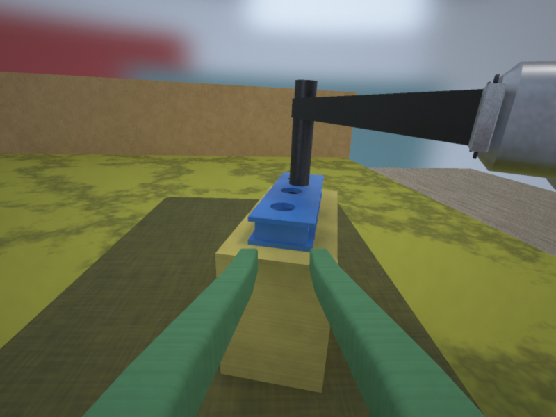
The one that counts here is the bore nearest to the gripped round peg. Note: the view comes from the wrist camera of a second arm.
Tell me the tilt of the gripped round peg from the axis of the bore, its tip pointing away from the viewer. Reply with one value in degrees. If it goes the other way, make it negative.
-1

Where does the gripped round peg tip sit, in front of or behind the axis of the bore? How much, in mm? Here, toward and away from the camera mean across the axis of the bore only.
Can't tell exactly from this view: somewhere between 13.0 mm in front and 2.0 mm in front. I'd look again from closer, or from another side.

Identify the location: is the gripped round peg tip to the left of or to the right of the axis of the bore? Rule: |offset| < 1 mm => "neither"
Right

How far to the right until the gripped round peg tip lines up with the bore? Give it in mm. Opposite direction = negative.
-5.3
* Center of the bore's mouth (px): (291, 190)
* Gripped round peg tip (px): (299, 183)
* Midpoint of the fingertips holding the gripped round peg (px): (299, 108)
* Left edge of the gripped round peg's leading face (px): (289, 183)
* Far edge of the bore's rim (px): (291, 187)
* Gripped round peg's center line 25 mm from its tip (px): (301, 149)
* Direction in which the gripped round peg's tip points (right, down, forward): [-0.05, 0.94, 0.34]
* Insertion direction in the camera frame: [-0.04, 0.93, 0.36]
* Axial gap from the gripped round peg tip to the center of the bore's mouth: 6.8 mm
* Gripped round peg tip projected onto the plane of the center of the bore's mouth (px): (298, 192)
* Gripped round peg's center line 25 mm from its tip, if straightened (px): (301, 149)
